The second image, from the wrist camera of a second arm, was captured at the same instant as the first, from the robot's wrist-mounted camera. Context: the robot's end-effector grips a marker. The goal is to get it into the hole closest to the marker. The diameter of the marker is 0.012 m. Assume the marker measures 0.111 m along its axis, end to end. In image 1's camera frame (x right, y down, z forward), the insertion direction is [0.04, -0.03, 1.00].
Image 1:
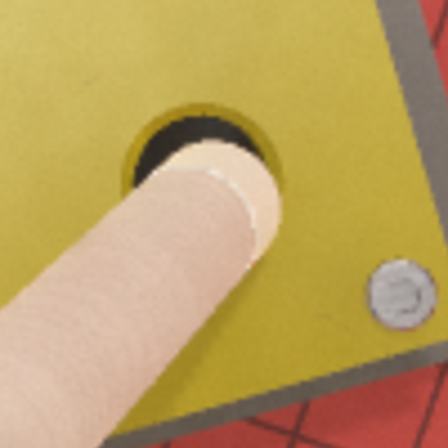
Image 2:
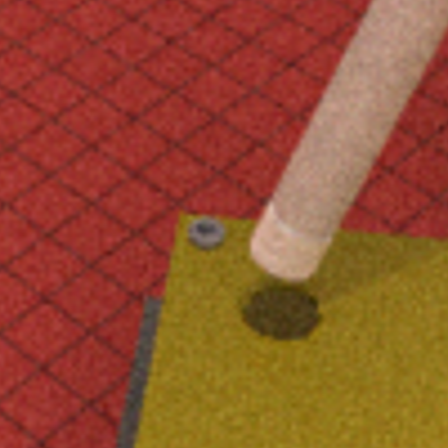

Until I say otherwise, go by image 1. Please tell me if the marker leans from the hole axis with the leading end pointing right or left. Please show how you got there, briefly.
Leading end at [218, 202]
50 mm back along its center line: [53, 372]
If it were straight, that would be at [252, 265]
The difference has a component of 197.4 px left
At about 13.75 px/mm, that's 197.4 / 13.75 = 14.4 mm
Its rear end leans asin(14.4 / 50) = 17° that way, so its leading end points right
Answer: right
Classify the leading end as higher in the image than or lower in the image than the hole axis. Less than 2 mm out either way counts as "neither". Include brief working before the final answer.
Leading end at [218, 202], hole at [201, 184]
Gap along the axis ≈ 11.1 mm
Pushed straight in, it lands at [213, 192]
Its miss has a component of 7.7 px toward the bottom of the picture
Scale that way ≈ 10.42 px/mm
Offset = 7.7 / 10.42 = 0.7 mm
Answer: neither
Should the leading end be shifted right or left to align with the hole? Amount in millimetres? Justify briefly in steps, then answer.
Leading end at [218, 202], hole at [201, 184]
Gap along the axis ≈ 11.1 mm
Pushed straight in, it lands at [213, 192]
Its miss has a component of 11.3 px right
Scale that way ≈ 10.47 px/mm
Offset = 11.3 / 10.47 = 1.1 mm
Answer: left, 1.1 mm
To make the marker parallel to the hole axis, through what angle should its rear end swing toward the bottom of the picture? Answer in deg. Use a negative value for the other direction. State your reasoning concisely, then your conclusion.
Leading end at [218, 202]
50 mm back along its center line: [53, 372]
If it were straight, that would be at [252, 265]
The difference has a component of 113.2 px toward the bottom of the picture
At about 13.68 px/mm, that's 113.2 / 13.68 = 8.3 mm
Its rear end leans asin(8.3 / 50) = 10° that way, so its leading end points toward the top of the picture
Answer: -10
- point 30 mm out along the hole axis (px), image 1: [216, 214]
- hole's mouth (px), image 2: [282, 308]
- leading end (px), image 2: [281, 258]
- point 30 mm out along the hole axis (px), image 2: [290, 180]
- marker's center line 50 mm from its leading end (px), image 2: [399, 33]
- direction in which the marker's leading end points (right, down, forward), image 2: [-0.32, 0.76, 0.57]
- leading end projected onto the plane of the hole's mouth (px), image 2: [278, 303]
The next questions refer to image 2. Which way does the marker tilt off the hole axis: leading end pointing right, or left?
left
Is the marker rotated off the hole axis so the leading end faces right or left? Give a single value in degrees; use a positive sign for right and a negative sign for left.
-19
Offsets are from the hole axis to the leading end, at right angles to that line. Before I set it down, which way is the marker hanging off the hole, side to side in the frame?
Left
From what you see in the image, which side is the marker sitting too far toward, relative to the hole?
The left
